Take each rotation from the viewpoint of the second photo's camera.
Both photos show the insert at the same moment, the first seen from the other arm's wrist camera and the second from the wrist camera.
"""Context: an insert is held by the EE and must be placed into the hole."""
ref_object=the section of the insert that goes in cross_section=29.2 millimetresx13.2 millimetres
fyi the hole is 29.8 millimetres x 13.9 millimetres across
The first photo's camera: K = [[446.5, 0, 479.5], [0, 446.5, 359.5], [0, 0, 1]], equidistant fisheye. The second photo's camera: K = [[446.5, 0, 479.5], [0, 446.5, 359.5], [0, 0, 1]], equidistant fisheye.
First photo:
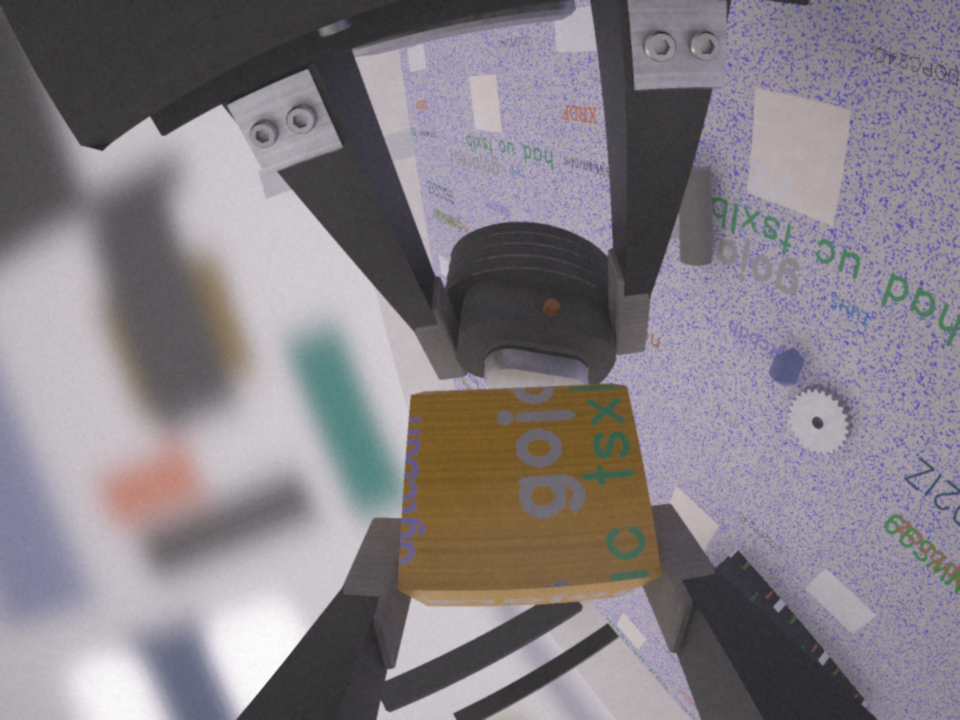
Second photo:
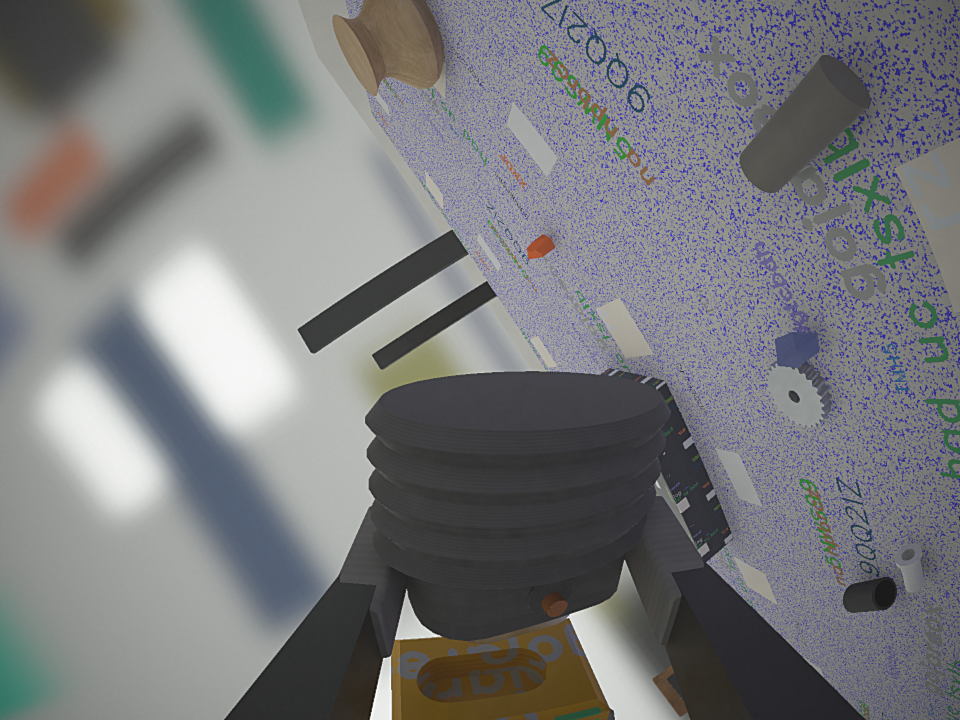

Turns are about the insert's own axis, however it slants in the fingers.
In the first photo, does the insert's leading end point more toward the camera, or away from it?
toward
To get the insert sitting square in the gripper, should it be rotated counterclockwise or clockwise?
clockwise
